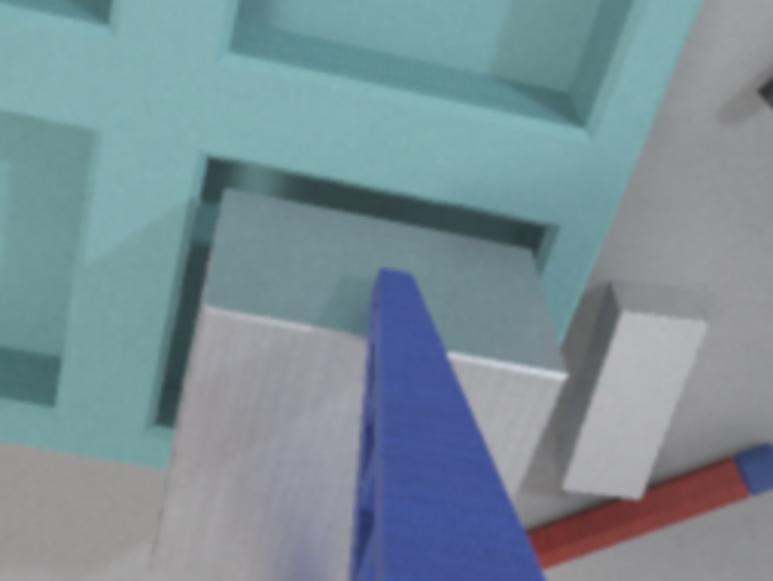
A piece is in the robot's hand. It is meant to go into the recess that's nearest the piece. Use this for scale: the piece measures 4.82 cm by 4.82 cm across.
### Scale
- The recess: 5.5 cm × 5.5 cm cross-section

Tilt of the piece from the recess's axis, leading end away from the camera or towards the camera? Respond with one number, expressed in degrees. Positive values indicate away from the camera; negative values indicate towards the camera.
0
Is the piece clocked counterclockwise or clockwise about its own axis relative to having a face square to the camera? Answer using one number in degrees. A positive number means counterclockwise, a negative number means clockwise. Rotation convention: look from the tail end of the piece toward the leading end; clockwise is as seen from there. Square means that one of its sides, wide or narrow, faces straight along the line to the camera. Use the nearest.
-14
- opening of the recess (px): [340, 336]
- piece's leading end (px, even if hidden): [343, 341]
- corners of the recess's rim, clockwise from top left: [206, 160], [549, 231], [452, 483], [152, 431]
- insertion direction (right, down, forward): [0.00, -0.49, 0.87]
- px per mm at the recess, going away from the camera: 4.9
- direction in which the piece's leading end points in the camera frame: [0.00, -0.49, 0.87]
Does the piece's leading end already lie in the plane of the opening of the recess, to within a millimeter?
no
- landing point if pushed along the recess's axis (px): [343, 327]
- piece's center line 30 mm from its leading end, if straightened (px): [345, 470]
